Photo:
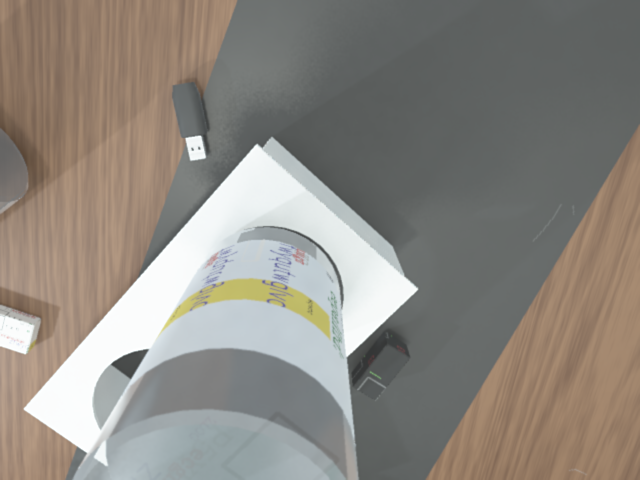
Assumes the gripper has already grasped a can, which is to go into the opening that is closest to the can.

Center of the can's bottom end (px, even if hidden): (267, 295)
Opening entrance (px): (270, 296)
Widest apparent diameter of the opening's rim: 147 px
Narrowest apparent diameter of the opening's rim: 134 px
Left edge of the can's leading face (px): (200, 281)
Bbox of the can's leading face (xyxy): [199, 230, 334, 355]
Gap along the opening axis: 2.2 mm
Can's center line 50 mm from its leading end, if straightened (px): (255, 349)
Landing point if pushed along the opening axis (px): (267, 293)

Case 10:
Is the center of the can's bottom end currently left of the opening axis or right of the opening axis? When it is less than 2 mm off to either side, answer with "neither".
neither

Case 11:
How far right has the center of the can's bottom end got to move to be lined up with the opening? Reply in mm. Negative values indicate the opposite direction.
1.4

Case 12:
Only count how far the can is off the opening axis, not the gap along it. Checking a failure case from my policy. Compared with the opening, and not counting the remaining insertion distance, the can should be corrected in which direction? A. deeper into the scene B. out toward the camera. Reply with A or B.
A

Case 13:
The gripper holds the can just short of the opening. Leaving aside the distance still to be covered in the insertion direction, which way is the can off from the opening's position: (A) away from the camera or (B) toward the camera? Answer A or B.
B
